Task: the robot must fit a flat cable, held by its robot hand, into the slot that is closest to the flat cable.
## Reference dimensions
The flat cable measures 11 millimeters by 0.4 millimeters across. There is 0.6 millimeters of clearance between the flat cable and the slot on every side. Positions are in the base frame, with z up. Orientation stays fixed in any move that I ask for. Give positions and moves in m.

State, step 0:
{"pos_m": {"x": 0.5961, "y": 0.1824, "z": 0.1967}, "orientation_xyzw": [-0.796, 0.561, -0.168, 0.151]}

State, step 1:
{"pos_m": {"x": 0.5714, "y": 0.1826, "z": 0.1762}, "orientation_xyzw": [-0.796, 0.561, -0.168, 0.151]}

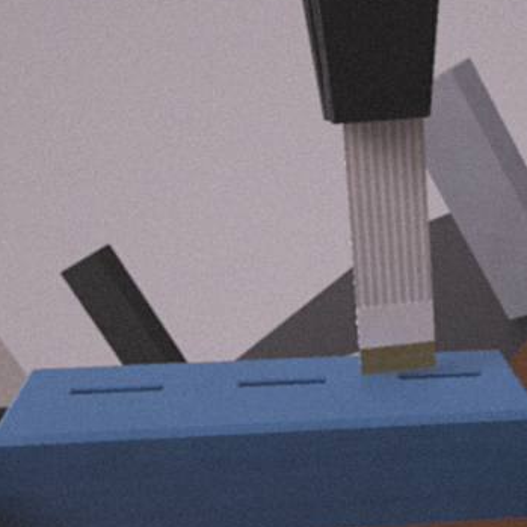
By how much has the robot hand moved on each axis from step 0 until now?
{"x": -0.0247, "y": 0.0002, "z": -0.0205}
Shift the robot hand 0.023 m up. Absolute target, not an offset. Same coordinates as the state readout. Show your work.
Now at {"x": 0.5714, "y": 0.1826, "z": 0.1762}
Move by {"x": 0.0000, "y": 0.0000, "z": 0.0230}
x: 0.5714 + 0.0000 = 0.5714
y: 0.1826 + 0.0000 = 0.1826
z: 0.1762 + 0.0230 = 0.1992
So: {"x": 0.5714, "y": 0.1826, "z": 0.1992}
